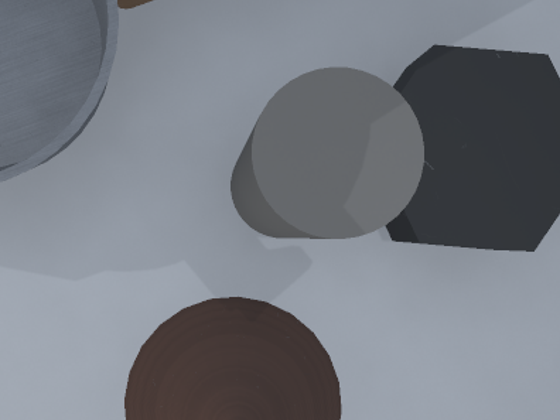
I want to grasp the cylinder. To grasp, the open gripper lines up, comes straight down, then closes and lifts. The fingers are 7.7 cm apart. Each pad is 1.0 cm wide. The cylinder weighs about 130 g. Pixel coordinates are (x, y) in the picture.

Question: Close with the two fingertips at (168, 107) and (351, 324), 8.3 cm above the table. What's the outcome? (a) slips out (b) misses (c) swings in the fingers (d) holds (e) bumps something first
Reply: a
